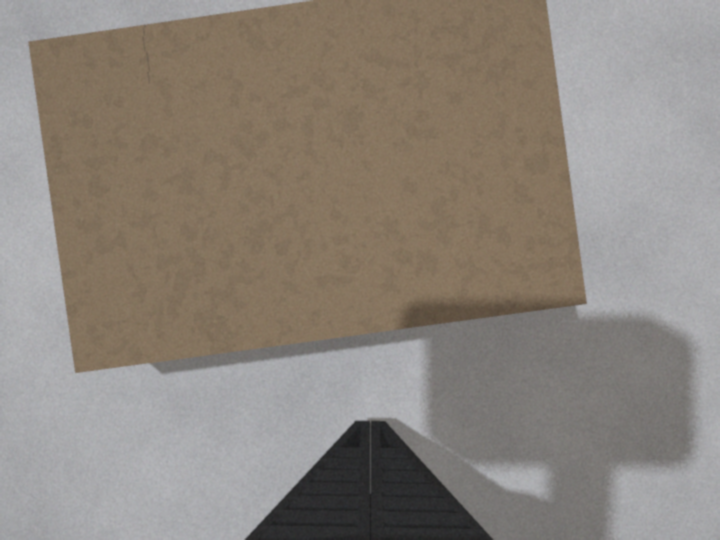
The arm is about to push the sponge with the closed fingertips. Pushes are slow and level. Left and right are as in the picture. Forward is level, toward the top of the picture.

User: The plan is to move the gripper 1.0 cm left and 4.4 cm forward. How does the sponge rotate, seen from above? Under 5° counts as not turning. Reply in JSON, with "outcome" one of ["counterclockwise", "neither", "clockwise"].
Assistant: {"outcome": "neither"}

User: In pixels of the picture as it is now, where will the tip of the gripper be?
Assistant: (327, 247)

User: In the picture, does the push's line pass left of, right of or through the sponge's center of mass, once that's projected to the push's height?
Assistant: Through it

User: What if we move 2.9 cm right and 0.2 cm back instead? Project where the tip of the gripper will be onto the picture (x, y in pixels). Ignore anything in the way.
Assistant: (495, 443)

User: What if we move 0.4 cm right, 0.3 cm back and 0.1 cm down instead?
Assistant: (387, 444)

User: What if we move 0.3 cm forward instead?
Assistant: (368, 421)

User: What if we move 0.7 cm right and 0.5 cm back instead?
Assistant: (399, 455)
